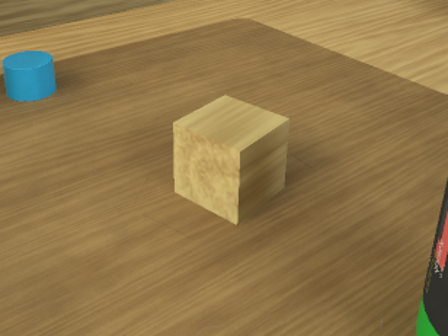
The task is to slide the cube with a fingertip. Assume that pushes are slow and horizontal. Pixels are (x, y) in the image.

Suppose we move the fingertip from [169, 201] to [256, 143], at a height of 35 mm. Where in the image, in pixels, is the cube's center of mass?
[230, 156]

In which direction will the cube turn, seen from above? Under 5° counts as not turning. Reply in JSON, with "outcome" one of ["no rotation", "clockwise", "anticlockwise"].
{"outcome": "anticlockwise"}
